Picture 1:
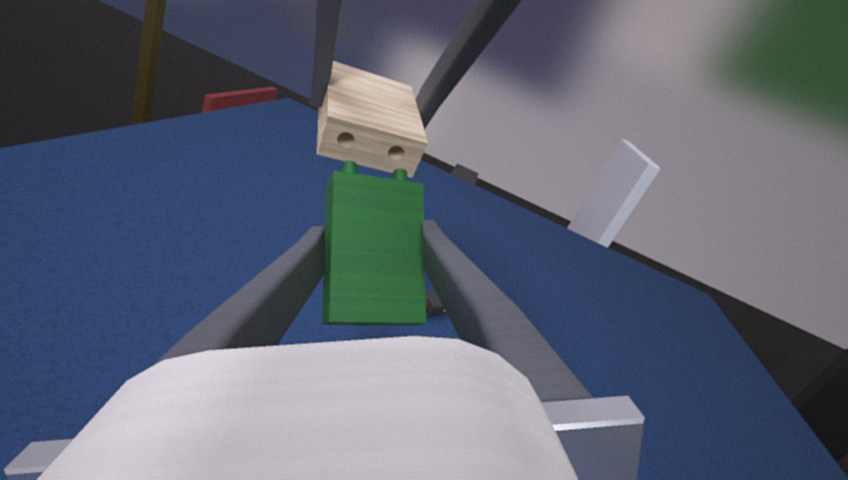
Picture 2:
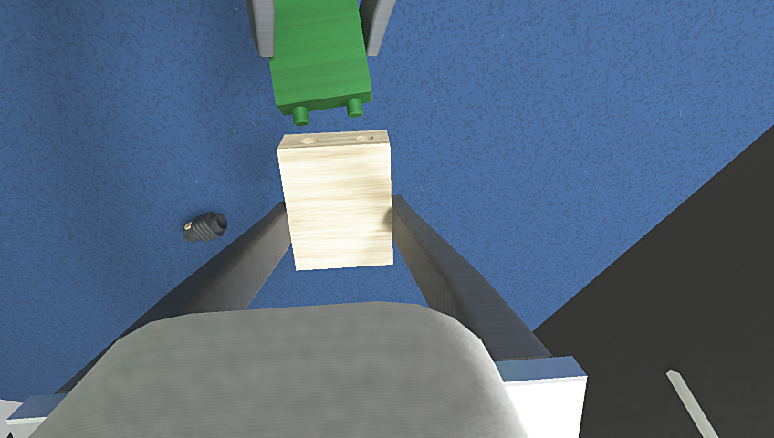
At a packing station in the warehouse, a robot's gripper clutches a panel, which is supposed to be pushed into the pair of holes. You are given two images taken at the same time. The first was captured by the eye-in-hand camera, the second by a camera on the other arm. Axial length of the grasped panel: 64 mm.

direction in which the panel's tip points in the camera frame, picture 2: [0.16, 0.98, -0.08]
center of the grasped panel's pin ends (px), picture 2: (328, 119)
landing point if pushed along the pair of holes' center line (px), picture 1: (374, 158)
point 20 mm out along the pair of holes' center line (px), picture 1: (374, 173)

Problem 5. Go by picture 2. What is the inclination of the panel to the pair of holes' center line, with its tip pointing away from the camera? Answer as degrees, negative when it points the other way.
-33.2
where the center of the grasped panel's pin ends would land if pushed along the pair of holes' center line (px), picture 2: (330, 135)

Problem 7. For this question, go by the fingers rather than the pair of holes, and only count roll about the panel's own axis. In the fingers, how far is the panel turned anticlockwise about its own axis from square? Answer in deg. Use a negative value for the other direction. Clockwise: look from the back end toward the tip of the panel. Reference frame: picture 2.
-22.4

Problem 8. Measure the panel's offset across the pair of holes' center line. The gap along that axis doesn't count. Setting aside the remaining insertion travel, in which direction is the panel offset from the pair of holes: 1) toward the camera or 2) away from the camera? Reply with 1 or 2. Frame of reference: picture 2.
2

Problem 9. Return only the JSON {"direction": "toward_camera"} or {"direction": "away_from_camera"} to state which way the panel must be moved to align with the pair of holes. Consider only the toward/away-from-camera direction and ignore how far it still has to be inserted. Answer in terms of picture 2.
{"direction": "toward_camera"}
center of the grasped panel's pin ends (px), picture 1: (375, 166)

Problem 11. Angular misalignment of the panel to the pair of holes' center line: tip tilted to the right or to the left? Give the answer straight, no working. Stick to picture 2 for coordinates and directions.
right

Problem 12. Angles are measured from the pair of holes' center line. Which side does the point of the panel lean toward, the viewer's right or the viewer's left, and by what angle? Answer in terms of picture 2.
The viewer's right, 3.7°
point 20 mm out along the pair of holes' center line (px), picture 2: (332, 87)
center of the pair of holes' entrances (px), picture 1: (371, 146)
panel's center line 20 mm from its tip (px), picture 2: (321, 72)
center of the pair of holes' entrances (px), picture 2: (337, 139)

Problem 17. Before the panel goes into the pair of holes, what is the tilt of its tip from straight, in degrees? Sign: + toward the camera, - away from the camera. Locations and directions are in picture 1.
+32.7°
